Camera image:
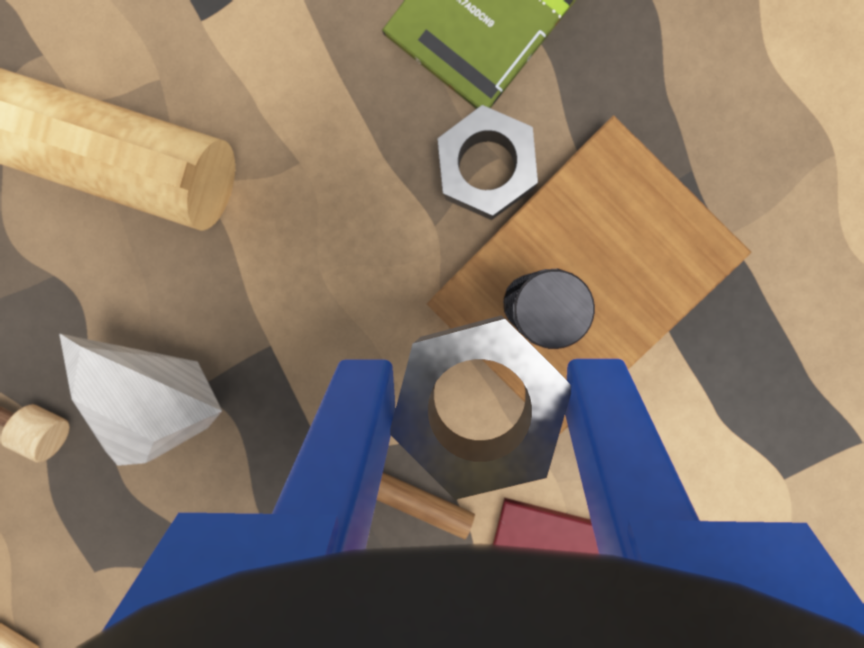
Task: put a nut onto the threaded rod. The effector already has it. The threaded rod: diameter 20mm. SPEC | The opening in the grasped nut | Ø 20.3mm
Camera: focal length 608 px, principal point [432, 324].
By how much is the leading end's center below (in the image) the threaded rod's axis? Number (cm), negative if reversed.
1.9
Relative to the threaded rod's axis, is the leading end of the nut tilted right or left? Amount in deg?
0°
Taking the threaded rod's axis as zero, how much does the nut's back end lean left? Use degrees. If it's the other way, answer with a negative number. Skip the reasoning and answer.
0
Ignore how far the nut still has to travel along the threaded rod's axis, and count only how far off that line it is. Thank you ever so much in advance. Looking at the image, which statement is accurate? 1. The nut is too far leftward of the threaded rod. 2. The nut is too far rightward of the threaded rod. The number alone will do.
1
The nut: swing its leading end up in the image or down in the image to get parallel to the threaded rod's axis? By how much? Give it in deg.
0°
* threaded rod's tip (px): [554, 309]
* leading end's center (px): [479, 395]
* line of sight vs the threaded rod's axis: 7°
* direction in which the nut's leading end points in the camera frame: [0.08, -0.06, 1.00]
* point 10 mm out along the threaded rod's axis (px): [560, 311]
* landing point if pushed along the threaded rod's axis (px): [479, 386]
